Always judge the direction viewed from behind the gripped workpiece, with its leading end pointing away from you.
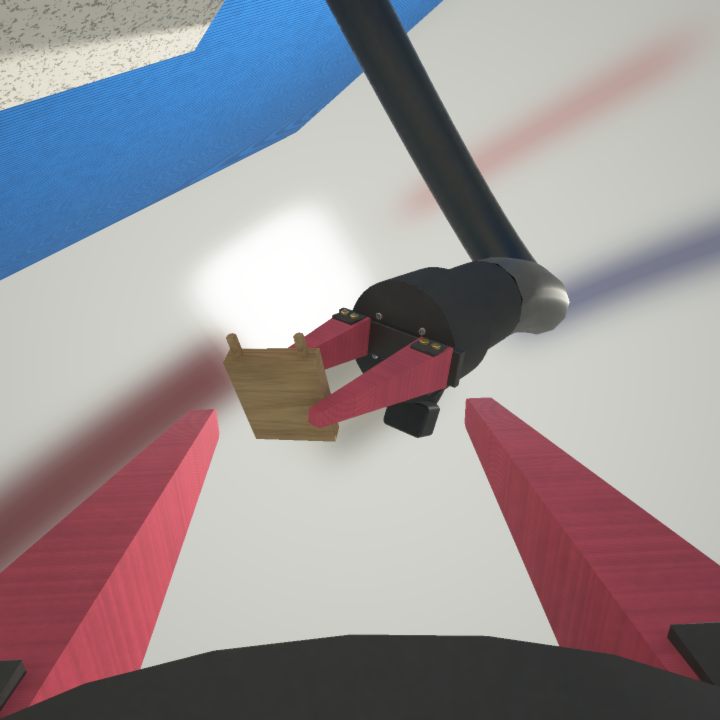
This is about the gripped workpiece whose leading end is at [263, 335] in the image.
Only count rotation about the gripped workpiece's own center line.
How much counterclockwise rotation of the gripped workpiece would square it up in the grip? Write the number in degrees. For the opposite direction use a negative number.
29.6
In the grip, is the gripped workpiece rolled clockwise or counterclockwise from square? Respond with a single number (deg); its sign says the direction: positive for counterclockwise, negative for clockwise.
-29.6
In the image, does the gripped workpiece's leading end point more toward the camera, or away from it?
Toward
